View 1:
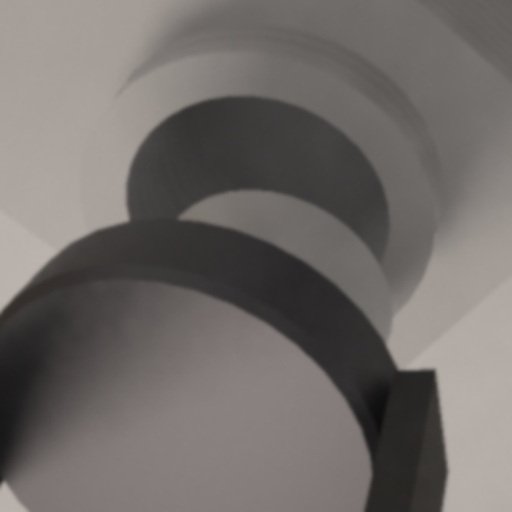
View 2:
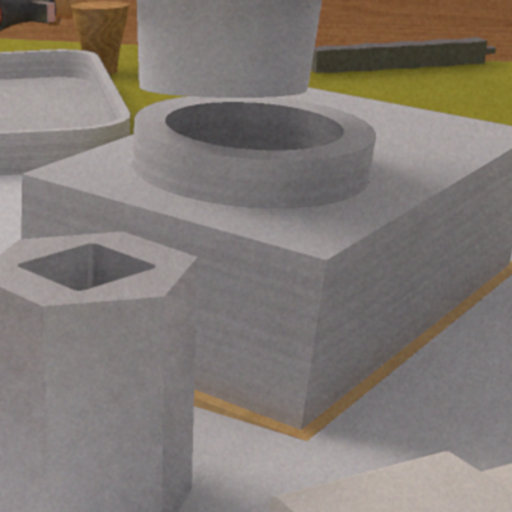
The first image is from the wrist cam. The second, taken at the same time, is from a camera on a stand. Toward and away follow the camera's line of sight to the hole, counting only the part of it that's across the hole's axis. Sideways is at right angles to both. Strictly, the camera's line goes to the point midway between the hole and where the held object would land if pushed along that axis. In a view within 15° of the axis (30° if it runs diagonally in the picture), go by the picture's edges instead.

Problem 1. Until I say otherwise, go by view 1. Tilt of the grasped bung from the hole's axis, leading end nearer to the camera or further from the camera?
nearer

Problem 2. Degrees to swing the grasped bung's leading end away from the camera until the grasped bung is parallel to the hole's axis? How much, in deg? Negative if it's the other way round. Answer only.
+3

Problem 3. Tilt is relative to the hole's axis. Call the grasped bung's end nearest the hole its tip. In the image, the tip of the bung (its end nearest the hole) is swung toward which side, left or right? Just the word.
right

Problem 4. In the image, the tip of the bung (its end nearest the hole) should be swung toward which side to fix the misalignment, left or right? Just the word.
left

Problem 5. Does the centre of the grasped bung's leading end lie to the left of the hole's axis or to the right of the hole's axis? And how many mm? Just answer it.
right, 5 mm

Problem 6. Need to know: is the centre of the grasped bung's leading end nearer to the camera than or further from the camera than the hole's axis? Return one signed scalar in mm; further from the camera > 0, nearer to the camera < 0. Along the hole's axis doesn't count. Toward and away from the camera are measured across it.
+5

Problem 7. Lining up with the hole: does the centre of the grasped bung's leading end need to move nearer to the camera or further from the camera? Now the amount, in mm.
nearer, 5 mm
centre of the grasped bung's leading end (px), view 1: [274, 296]
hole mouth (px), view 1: [258, 214]
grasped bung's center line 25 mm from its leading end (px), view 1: [181, 440]
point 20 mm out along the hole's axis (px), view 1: [211, 313]
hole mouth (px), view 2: [253, 124]
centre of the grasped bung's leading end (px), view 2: [222, 88]
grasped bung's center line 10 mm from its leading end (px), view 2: [226, 25]
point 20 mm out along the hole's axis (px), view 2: [267, 3]
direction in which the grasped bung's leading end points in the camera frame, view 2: [0.00, 0.94, 0.33]
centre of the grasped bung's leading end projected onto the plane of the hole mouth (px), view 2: [218, 128]
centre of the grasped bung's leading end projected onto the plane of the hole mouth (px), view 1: [288, 263]
